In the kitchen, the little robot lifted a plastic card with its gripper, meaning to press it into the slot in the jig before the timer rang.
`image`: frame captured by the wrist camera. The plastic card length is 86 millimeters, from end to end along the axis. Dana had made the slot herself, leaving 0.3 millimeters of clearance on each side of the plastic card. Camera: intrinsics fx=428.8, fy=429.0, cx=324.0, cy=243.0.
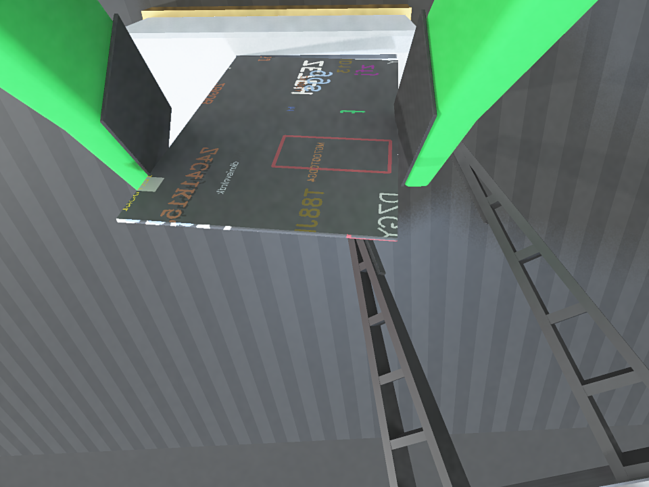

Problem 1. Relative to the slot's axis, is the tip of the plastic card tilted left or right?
right
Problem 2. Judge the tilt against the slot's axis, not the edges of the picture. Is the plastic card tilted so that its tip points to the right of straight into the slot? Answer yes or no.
yes
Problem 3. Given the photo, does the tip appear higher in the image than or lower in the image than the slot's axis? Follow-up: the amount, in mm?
0.0 mm
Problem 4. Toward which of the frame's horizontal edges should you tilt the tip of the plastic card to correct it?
Toward the bottom edge
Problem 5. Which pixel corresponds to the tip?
(316, 59)
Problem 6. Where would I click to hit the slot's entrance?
(316, 57)
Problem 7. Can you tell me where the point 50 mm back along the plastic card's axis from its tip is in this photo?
(287, 134)
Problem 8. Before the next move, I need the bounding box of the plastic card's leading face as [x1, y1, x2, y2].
[240, 55, 394, 62]
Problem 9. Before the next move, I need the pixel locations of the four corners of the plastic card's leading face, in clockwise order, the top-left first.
(240, 55), (394, 59), (393, 62), (241, 58)
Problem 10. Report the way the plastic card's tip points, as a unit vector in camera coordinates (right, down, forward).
[0.13, -0.68, 0.72]
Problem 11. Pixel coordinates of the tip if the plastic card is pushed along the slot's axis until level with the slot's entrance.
(316, 57)
